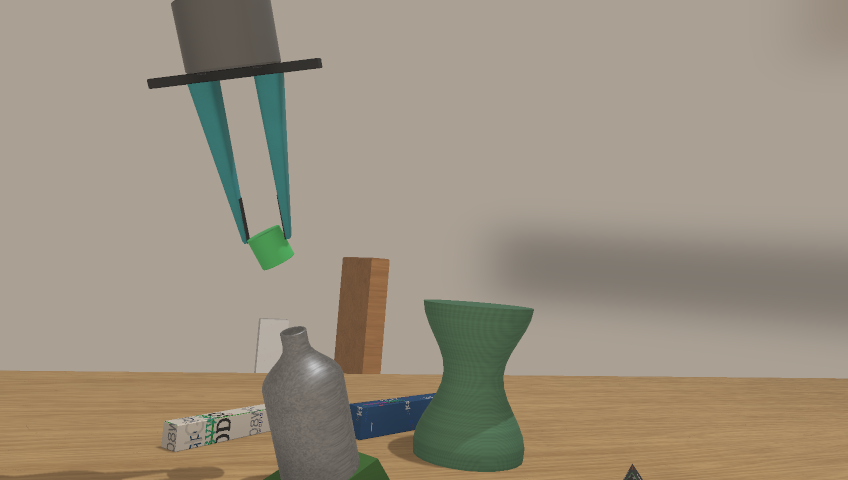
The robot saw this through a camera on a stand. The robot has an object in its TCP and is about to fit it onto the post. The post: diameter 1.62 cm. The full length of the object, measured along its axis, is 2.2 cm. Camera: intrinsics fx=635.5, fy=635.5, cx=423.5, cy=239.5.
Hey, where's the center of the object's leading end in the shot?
x=278, y=261
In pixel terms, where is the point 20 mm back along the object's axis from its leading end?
x=264, y=235
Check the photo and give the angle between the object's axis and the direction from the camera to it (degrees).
81°
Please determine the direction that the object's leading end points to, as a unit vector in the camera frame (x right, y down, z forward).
[0.42, 0.88, 0.23]
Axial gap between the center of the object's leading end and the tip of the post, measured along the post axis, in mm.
35.7 mm
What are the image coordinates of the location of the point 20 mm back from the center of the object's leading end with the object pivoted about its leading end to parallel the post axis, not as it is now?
x=273, y=232
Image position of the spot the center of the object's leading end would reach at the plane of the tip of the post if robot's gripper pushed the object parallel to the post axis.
x=289, y=312
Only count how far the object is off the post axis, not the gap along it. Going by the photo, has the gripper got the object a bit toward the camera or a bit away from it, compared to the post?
A bit away from the camera, 40.8 mm.
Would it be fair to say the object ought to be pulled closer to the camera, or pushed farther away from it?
pulled
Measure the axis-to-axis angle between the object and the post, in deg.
17°
